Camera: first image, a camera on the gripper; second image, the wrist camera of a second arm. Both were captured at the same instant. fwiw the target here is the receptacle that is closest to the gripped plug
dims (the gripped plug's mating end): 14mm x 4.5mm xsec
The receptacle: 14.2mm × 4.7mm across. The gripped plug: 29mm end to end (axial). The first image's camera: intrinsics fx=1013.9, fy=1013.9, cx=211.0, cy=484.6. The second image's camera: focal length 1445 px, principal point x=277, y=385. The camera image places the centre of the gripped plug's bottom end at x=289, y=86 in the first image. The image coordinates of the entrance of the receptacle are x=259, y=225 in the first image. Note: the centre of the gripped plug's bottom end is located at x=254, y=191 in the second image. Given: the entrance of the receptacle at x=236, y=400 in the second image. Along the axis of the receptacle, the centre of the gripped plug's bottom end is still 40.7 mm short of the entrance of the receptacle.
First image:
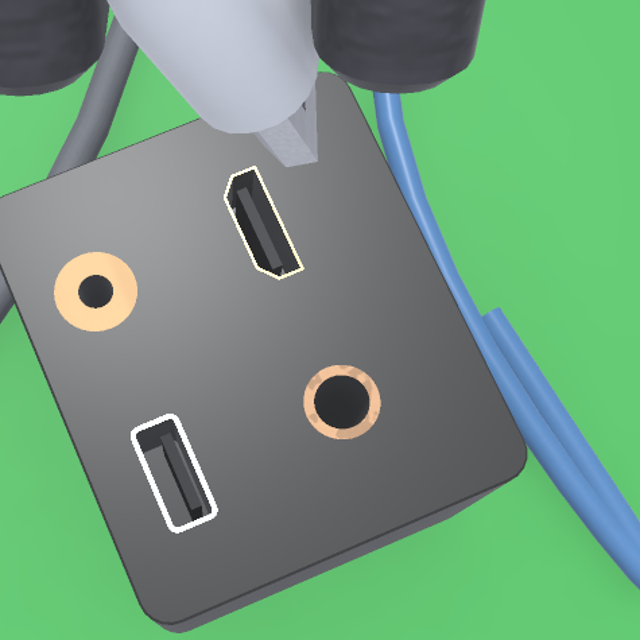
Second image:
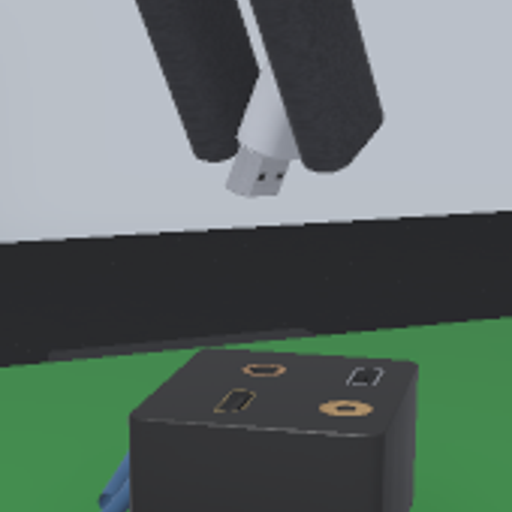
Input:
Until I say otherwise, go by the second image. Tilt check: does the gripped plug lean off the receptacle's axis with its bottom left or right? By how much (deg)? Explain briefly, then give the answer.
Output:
Bottom at x=254, y=191
10 mm back along its center line: x=272, y=144
If it were straight, that would be at x=254, y=139
The difference has a component of 17.5 px right
At about 5.23 px/mm, that's 17.5 / 5.23 = 3.3 mm
Its rear end leans asin(3.3 / 10) = 19° that way, so its bottom points left
=> left, 19°
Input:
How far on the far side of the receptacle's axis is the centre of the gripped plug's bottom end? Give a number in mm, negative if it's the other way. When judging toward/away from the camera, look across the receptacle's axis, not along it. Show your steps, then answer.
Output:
The second image: bottom at x=254, y=191, receptacle at x=236, y=400
The first image: bottom at x=289, y=86, receptacle at x=259, y=225
Let g be the gap along the axis, d the offset away from the second image's camera, and s the offset to the right in the second image
s ≈ 3.2 mm
In the second image it looks 40.5 mm out along the axis: 0.96 g + 0.28 d = 40.5
In the first image it looks 11.3 mm out along the axis: 0.41 g - 0.67 d - 0.62 s = 11.3
Solving: g = 40.7 mm, d = 5.1 mm
=> 5.1
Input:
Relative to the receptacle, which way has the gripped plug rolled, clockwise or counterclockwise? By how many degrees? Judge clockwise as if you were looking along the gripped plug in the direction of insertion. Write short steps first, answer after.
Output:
Across its bottom, its midline runs from x=245, y=186 to x=263, y=196
Matched to the receptacle, that would run from x=243, y=186 to x=264, y=196
So it's rolled about 23° clockwise
=> clockwise, 23°
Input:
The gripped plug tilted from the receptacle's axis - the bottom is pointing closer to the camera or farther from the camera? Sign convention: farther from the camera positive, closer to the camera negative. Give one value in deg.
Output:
10
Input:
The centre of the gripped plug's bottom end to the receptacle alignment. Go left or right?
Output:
left
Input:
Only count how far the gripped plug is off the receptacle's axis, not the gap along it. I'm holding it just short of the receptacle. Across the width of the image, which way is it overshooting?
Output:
To the right.
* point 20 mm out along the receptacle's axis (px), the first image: x=268, y=143
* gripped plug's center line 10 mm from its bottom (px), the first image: x=250, y=24
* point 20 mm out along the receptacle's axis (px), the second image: x=237, y=301
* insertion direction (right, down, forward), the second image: [-0.01, 0.96, 0.27]
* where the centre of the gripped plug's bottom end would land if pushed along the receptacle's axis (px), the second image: x=252, y=393
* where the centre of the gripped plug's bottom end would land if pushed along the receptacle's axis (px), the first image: x=265, y=272
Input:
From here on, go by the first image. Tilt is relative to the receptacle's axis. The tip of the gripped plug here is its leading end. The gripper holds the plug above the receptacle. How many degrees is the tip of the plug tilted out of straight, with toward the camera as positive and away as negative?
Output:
-7°
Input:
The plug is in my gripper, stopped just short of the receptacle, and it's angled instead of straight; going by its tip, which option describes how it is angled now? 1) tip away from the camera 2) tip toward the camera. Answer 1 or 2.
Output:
1
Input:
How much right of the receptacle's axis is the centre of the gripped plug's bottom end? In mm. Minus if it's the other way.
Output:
1.3
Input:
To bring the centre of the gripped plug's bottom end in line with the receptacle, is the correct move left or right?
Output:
left
